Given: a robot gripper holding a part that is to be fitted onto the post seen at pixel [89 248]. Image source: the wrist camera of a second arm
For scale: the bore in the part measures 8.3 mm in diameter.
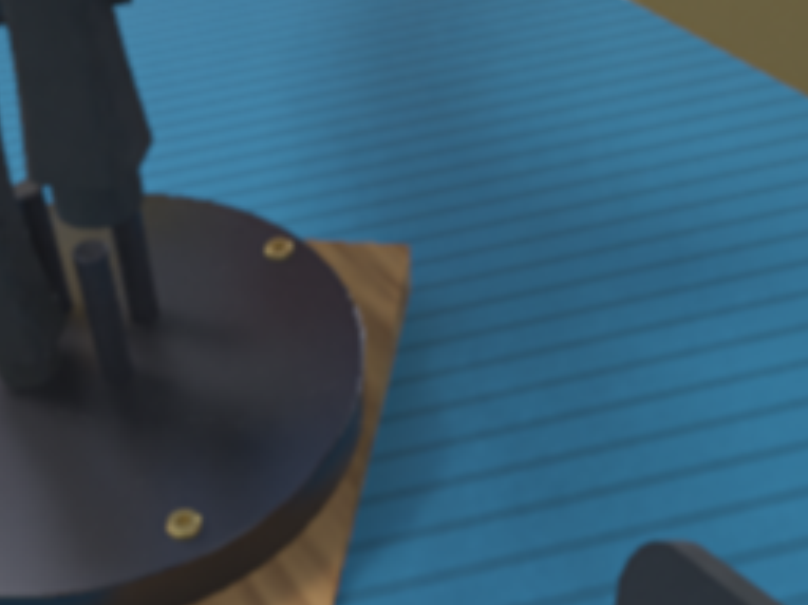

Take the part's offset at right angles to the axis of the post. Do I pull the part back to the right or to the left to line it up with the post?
left
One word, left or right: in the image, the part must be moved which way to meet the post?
left
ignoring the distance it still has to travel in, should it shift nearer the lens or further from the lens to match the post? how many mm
further from the lens, 28.3 mm
